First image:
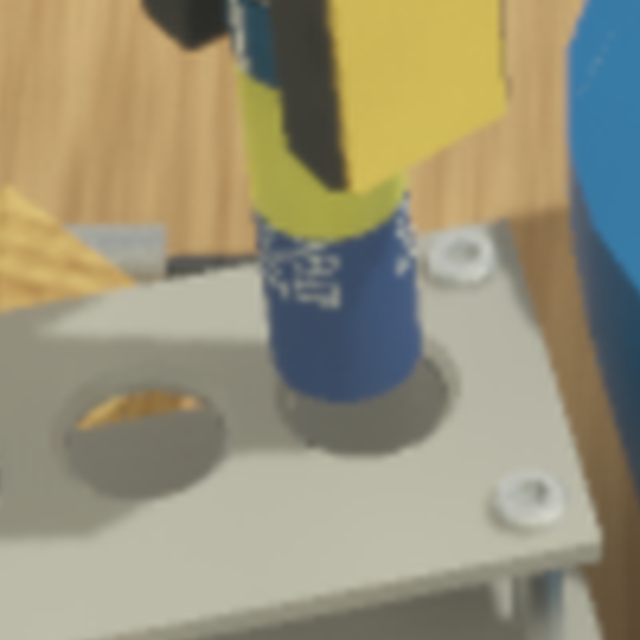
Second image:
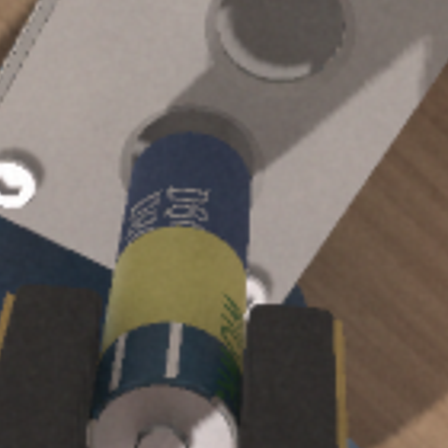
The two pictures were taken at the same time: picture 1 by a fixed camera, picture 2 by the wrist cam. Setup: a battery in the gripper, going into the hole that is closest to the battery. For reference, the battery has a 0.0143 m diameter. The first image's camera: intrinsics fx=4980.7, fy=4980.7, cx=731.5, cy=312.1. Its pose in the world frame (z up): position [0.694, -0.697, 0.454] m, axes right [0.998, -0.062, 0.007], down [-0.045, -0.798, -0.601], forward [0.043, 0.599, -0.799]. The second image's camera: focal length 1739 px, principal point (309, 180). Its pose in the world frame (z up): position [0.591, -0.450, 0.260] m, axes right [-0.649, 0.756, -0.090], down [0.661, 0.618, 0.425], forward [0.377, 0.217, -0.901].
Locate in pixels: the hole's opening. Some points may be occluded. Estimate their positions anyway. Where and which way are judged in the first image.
(367, 389)
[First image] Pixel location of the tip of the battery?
(347, 349)
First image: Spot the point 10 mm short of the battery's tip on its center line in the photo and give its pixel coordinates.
(338, 276)
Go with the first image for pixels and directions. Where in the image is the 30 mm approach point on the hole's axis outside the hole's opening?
(343, 167)
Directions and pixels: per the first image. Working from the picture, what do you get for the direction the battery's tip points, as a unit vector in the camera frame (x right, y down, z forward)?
[0.02, 0.68, 0.73]
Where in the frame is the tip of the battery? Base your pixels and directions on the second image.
(190, 184)
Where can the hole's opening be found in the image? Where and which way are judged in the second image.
(192, 169)
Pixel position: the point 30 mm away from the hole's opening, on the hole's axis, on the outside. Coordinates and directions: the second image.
(177, 302)
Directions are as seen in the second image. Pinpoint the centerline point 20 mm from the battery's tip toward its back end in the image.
(181, 273)
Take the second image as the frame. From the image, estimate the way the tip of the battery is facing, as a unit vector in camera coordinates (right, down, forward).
[-0.01, -0.48, 0.88]
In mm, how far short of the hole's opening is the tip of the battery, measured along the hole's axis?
6.7 mm
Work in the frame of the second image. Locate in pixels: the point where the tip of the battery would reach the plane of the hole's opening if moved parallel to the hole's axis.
(193, 157)
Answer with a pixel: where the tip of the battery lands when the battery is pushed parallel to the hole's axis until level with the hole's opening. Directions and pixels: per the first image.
(352, 397)
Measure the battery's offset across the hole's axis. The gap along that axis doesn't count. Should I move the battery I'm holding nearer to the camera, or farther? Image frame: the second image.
I should move it farther.
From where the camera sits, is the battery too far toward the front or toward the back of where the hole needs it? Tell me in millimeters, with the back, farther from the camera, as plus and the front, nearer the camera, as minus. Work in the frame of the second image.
-1.7 mm
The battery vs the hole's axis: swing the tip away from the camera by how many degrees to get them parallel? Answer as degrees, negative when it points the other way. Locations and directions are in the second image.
0.0
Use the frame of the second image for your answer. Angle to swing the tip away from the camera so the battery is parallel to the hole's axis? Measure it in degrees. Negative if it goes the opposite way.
0.0
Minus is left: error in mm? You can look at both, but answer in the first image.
-1.5 mm
